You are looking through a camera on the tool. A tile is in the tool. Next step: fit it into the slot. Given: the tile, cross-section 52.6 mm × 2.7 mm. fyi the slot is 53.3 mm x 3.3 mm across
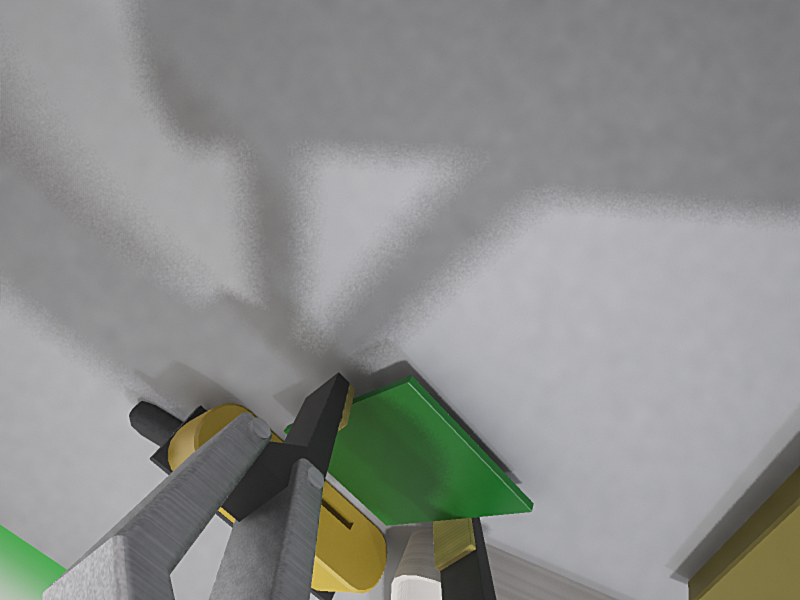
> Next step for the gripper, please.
It's lined up and straight, so slide it straight in.
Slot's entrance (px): x=305, y=484
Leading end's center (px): x=338, y=477
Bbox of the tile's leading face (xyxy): [283, 425, 388, 525]
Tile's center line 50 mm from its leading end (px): x=436, y=454
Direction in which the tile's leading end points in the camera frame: [-0.65, 0.37, 0.67]
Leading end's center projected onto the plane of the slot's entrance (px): x=305, y=484
